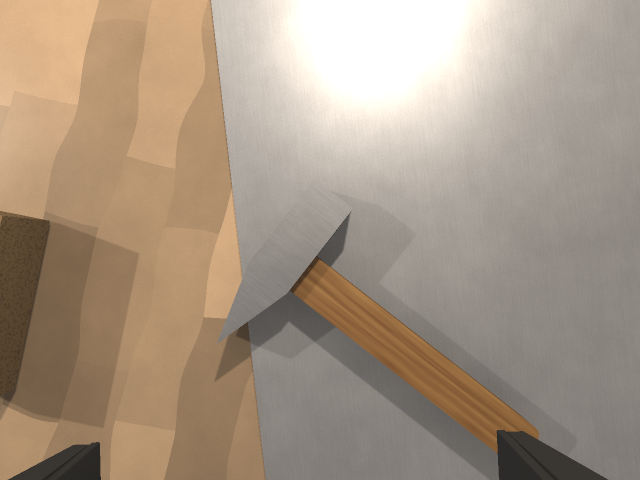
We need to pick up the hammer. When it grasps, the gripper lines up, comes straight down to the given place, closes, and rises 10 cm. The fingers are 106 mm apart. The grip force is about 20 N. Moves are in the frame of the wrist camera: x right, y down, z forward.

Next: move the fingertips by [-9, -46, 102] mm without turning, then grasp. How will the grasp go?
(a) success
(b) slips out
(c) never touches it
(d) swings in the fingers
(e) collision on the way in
c

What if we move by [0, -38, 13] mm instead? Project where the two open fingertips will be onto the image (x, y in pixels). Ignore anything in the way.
[123, 315] and [478, 302]

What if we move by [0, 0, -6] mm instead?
[88, 478] and [507, 466]

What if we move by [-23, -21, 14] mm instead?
[51, 370] and [401, 359]

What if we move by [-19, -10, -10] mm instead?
[3, 445] and [436, 432]

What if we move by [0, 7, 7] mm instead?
[114, 476] and [486, 465]
